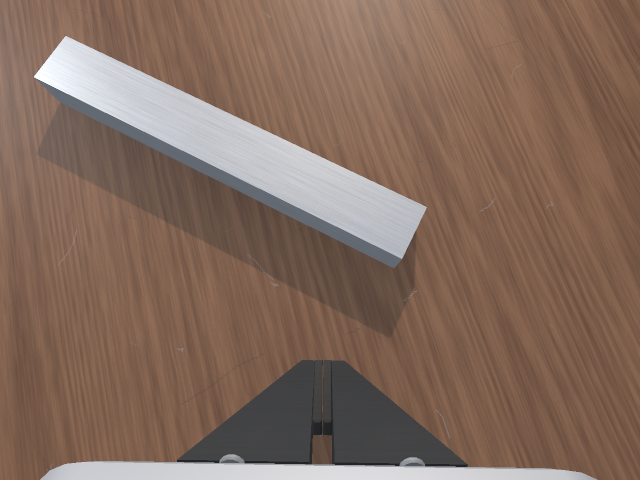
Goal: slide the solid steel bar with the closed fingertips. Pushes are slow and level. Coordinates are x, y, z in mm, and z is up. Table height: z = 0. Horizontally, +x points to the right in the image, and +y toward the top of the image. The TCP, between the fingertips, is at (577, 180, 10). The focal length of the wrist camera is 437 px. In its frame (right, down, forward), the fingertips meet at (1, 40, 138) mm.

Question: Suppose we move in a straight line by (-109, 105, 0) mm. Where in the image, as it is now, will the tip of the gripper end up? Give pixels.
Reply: (33, 77)

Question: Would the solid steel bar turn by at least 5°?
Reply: No.

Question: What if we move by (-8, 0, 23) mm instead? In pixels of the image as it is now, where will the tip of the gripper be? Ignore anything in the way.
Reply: (291, 368)
